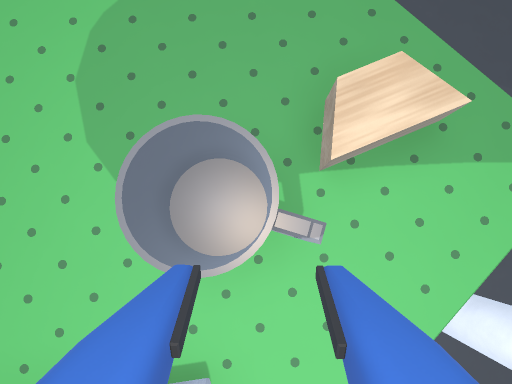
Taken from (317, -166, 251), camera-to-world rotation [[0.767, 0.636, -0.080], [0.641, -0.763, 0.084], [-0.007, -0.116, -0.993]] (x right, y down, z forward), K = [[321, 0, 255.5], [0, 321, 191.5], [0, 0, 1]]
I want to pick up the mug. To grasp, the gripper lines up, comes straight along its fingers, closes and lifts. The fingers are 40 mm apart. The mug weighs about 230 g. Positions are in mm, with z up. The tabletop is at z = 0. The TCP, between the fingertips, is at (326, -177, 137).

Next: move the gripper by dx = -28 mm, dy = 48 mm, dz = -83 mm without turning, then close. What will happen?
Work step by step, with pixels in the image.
Open fingertips: (241, 164) and (305, 164)
Their height above the table: 54 mm
Way in: clear.
The fingers overlap it by 44 mm from their tips.
Width at the pads: 10 mm
Once gripped, the pads press on it about 10° from head-on.
Weight: about 230 g
Center of mass: (220, 205)
The pads can hold that.
Answer: It's held firmly, and lifts cleanly.
